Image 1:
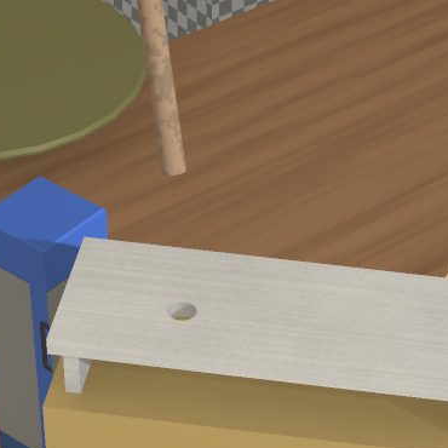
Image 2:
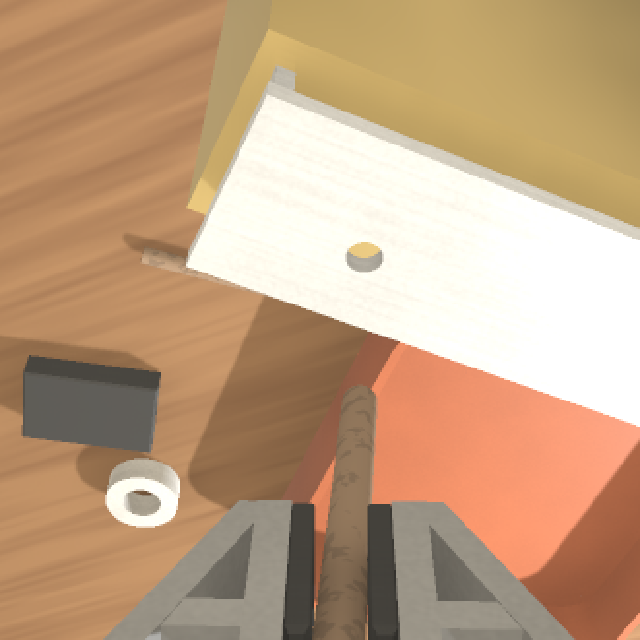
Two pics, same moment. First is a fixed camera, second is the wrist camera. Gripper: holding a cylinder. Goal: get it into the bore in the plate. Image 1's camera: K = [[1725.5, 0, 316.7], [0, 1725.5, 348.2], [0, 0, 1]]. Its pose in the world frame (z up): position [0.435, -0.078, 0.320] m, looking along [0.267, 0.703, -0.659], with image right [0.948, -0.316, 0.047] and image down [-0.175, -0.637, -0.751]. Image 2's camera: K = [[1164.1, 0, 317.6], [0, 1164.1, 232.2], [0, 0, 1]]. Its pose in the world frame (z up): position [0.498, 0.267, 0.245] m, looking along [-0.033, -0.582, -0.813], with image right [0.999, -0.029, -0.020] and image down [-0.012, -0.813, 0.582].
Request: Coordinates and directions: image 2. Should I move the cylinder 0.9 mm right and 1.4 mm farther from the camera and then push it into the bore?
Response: No. Tilt the cylinder's rear end 2.2° right and 20.9° farther from the camera, pivoting on its tip. Then make that move, and slide it straight in.
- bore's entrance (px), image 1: (182, 311)
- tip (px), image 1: (174, 171)
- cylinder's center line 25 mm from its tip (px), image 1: (154, 33)
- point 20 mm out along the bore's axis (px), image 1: (181, 227)
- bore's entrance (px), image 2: (364, 257)
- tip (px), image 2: (360, 401)
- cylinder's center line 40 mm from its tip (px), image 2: (344, 576)
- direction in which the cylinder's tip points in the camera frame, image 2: [0.07, -0.26, 0.96]
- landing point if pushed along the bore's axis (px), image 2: (357, 249)
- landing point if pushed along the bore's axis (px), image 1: (175, 307)
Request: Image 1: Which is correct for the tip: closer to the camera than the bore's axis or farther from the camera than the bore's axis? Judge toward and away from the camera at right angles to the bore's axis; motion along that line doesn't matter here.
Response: farther
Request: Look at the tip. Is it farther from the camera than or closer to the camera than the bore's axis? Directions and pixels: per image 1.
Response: farther
